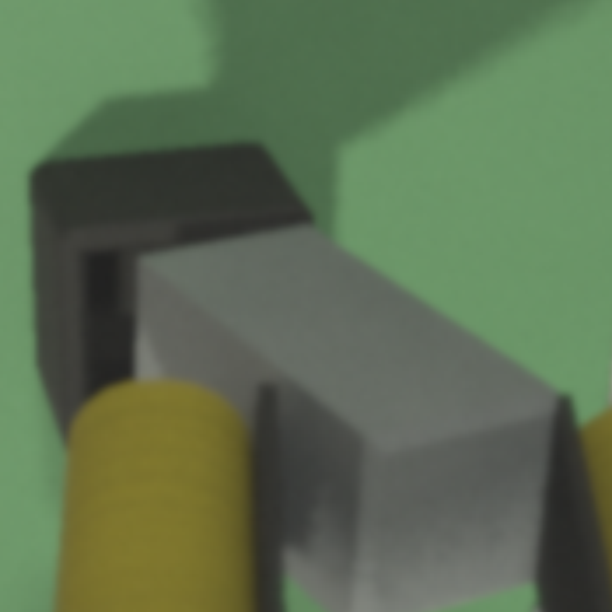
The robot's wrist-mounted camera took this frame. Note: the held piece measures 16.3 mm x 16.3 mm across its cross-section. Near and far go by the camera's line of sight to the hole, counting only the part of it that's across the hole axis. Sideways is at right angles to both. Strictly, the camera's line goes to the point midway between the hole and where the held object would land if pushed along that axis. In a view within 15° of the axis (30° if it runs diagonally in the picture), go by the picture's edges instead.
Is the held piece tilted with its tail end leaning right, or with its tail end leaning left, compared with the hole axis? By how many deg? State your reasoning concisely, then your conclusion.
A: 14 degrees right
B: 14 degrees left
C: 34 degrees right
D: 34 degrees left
Leading end at [215, 323]
30 mm back along its center line: [412, 479]
If it were straight, that would be at [314, 505]
The difference has a component of 99.9 px right
At about 13.63 px/mm, that's 99.9 / 13.63 = 7.3 mm
Its tail end leans asin(7.3 / 30) = 14° that way, so its leading end points left
Answer: A
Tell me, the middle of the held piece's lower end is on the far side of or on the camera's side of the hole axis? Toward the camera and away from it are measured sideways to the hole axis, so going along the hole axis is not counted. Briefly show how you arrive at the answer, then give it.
Leading end at [215, 323], hole at [188, 337]
Gap along the axis ≈ 13.8 mm
Pushed straight in, it lands at [180, 257]
Its miss has a component of 74.6 px towards the camera
Scale that way ≈ 9.37 px/mm
Offset = 74.6 / 9.37 = 8.0 mm
Answer: Camera's side
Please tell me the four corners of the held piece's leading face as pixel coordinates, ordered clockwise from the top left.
[144, 262], [290, 234], [283, 380], [141, 412]
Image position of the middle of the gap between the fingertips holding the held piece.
[404, 459]
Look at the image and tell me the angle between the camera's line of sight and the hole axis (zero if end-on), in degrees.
30 degrees
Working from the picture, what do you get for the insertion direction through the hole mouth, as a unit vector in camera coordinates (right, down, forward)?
[-0.18, -0.46, 0.87]
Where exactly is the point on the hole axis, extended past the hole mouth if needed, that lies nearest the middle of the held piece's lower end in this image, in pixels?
[223, 407]
